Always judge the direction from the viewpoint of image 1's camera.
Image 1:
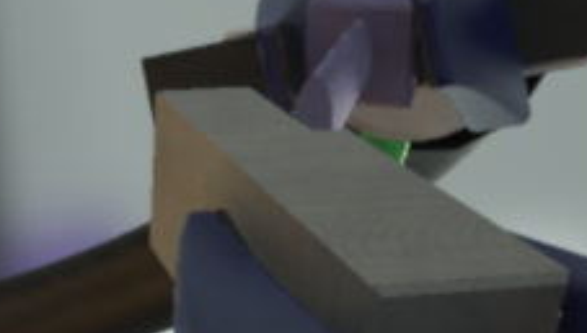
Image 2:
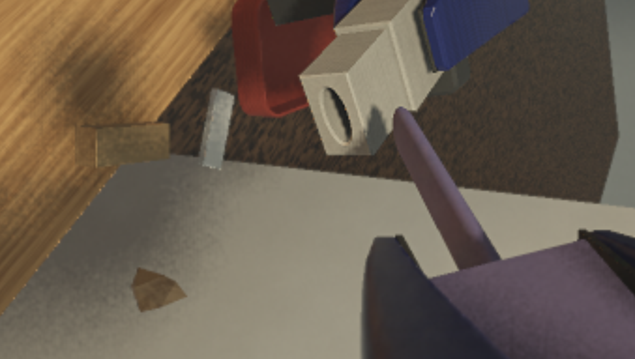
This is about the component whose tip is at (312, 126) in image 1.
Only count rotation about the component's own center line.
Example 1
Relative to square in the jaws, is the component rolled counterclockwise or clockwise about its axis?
Clockwise
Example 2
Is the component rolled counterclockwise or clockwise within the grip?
Clockwise
